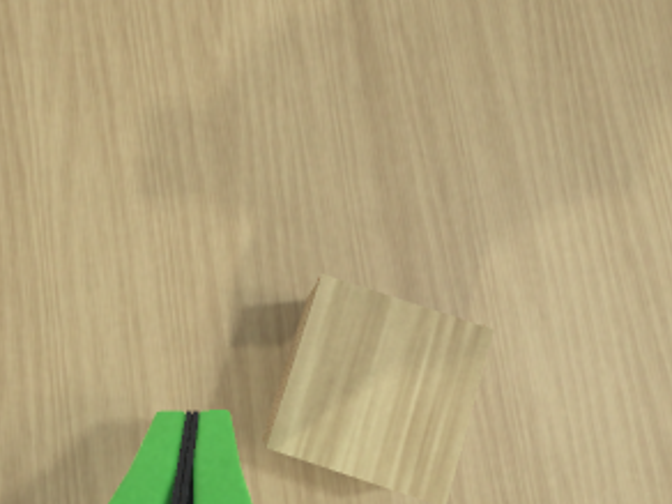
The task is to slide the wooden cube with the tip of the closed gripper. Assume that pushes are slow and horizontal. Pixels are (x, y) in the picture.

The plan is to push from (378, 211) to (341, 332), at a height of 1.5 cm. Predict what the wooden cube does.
It slides, and turns counterclockwise by about 20° (seen from above).
